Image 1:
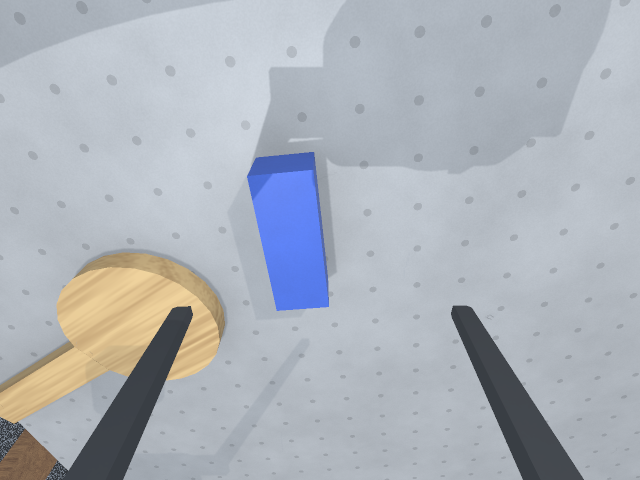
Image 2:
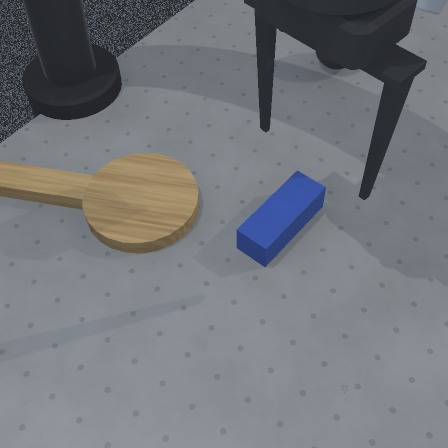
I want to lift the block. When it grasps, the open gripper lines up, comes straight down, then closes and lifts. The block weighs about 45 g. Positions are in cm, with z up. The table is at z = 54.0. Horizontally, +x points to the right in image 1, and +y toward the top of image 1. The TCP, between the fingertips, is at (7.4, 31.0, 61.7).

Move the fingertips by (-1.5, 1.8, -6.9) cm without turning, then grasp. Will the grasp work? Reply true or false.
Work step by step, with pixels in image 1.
Open fingertips: (198, 178) and (378, 177)
Their height above the table: 0.8 cm
Way in: clear.
The fingers overlap it by 1.6 cm from their tips.
Width at the pads: 2.7 cm
Once gripped, the pads press on it about 5° from head-on.
Weight: about 45 g
Center of mass: (294, 235), 2.9 cm horizontally from the middle of where it's gripped
The pads can hold that.
Answer: true

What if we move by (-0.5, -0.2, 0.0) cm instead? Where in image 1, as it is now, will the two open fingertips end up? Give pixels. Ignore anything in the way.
(179, 315) and (436, 314)

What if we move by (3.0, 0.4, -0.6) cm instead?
(287, 288) and (541, 287)

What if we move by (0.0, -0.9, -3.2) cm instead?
(220, 272) and (423, 271)
